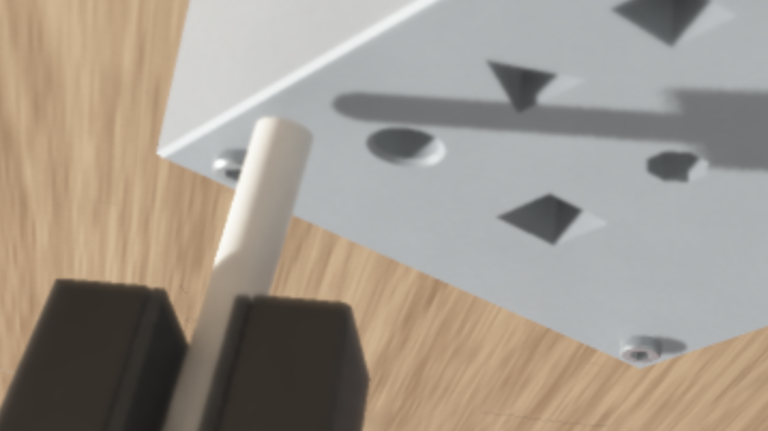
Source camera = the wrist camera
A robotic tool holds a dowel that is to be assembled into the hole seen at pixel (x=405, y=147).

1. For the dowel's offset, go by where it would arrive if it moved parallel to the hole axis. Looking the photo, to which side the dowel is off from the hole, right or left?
Left

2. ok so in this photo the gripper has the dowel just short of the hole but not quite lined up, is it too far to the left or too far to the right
too far to the left

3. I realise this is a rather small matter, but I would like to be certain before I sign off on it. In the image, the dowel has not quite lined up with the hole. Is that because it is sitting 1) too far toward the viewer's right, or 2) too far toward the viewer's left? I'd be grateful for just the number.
2

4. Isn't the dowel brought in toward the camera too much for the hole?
Yes

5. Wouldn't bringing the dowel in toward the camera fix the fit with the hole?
No

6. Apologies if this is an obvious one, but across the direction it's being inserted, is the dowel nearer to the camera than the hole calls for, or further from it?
nearer

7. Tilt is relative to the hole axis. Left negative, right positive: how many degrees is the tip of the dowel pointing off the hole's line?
6°

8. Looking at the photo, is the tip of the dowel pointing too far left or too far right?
It's pointing too far right.
